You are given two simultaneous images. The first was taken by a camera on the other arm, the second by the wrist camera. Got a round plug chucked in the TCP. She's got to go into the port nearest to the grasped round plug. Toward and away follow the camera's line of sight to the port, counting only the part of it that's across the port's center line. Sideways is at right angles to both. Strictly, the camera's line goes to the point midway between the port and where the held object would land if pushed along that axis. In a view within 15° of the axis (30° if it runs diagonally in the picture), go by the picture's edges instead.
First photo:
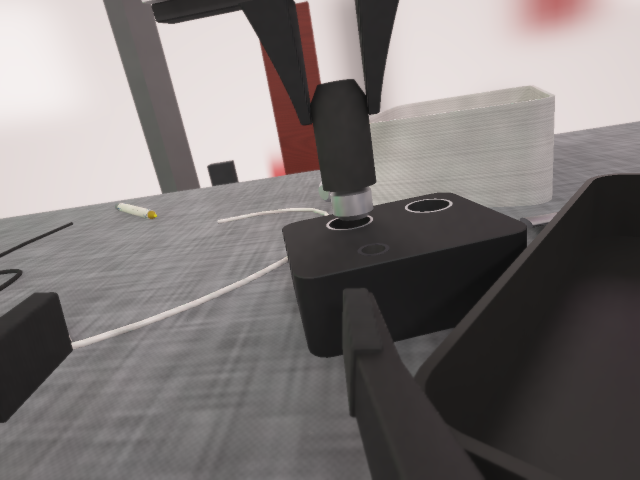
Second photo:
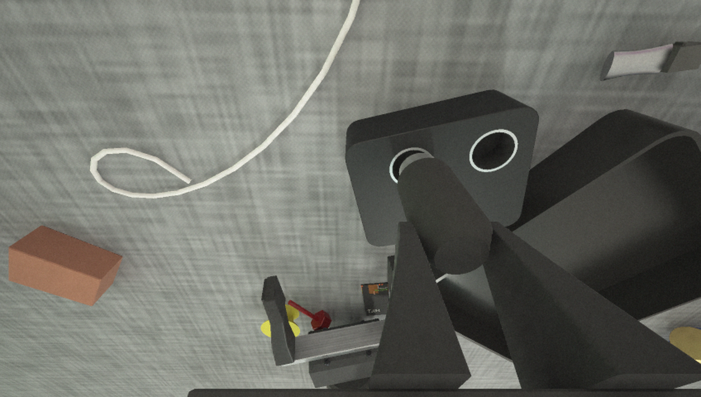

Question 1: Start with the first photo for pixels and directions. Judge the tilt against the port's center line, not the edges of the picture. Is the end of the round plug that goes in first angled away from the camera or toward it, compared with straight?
toward
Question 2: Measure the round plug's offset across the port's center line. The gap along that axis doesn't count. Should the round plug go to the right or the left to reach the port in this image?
The left
